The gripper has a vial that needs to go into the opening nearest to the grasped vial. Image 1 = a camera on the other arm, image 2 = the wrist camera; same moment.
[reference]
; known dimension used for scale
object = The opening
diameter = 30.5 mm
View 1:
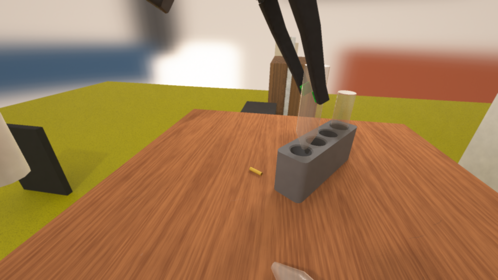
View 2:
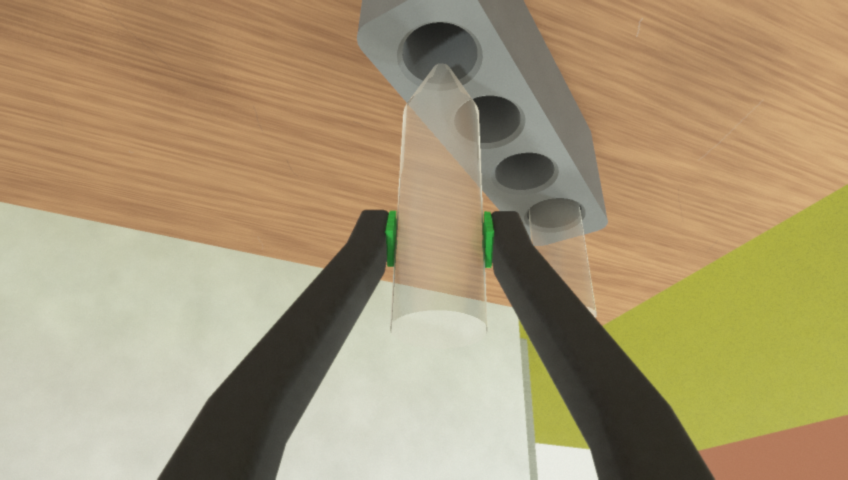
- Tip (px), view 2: x=441, y=70
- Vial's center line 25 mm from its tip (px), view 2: x=441, y=114
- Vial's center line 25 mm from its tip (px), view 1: x=306, y=132
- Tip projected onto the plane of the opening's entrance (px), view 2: x=441, y=67
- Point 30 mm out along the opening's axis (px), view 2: x=439, y=111
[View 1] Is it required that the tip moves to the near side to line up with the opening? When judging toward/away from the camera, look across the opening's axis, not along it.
Yes
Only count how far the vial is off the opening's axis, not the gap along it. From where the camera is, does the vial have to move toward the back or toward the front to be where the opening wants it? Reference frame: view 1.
front
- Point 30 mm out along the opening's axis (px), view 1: x=304, y=131
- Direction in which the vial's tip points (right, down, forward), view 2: [0.02, -0.84, 0.54]
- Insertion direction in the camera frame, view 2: [0.02, -0.84, 0.54]
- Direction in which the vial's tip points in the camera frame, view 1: [-0.02, 0.90, 0.44]
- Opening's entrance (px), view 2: x=439, y=58
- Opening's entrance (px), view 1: x=301, y=149
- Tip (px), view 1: x=304, y=148
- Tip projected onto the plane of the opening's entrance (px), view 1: x=303, y=149
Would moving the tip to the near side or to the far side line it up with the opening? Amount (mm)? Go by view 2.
Near side, 5 mm
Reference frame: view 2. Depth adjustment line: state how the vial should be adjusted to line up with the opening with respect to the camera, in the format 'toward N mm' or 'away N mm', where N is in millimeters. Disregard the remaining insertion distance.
toward 5 mm
